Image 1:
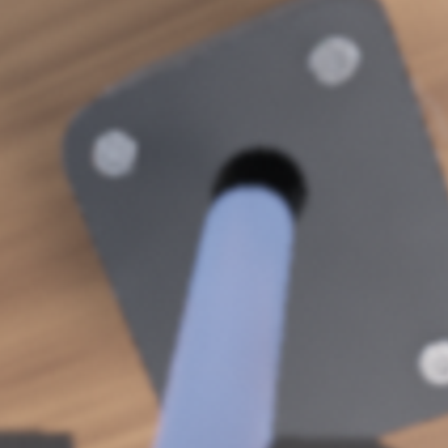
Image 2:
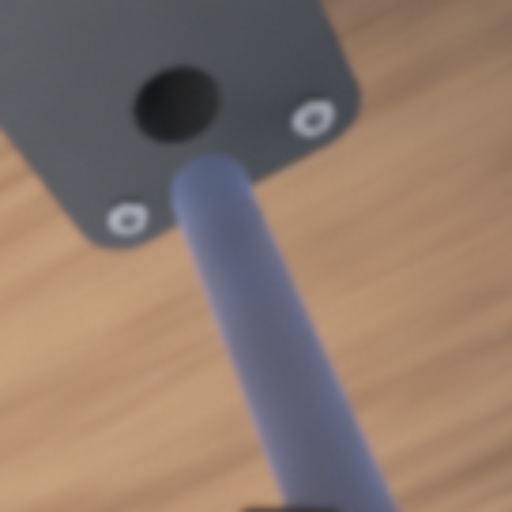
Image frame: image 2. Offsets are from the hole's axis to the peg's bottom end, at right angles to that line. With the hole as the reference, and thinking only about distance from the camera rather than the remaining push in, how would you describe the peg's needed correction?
Further from the camera
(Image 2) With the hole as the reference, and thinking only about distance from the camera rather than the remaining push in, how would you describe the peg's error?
Closer to the camera than the target
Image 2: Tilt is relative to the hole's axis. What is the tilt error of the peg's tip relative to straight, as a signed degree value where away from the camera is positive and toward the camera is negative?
+10.1°
